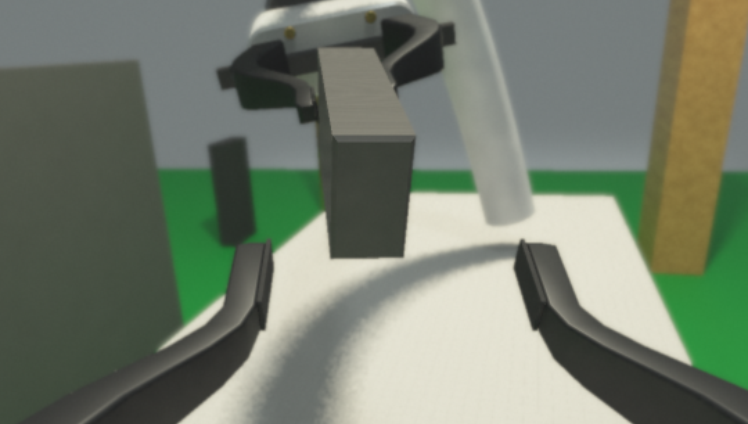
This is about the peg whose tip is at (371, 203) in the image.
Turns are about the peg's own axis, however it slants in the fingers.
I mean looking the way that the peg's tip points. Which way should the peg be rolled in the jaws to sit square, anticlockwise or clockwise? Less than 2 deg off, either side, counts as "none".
Clockwise
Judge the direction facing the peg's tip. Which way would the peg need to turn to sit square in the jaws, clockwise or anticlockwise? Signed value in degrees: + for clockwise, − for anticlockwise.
-11.6
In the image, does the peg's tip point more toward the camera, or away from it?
Toward
